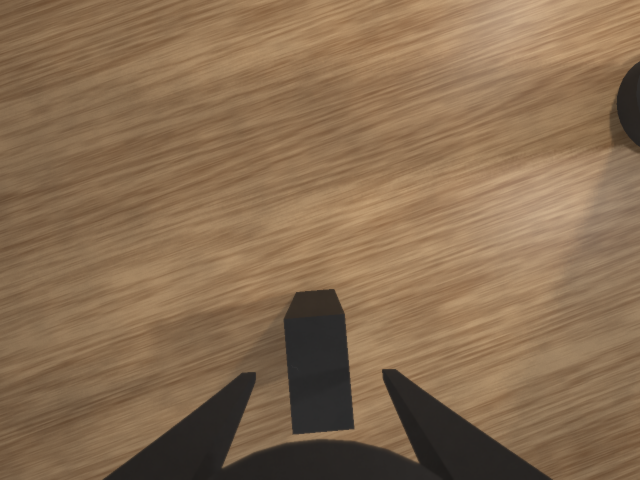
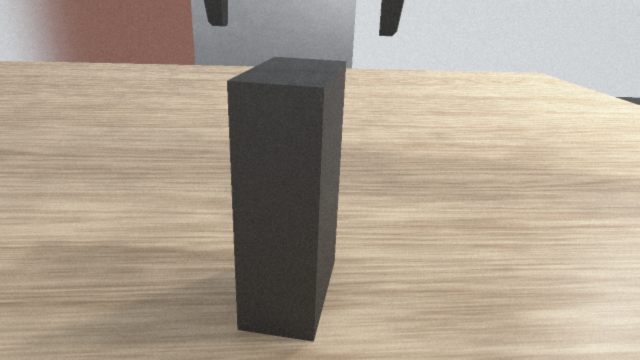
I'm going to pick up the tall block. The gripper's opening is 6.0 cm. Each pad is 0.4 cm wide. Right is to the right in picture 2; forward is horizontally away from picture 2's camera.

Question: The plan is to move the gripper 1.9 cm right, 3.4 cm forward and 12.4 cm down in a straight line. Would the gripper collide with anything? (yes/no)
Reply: yes
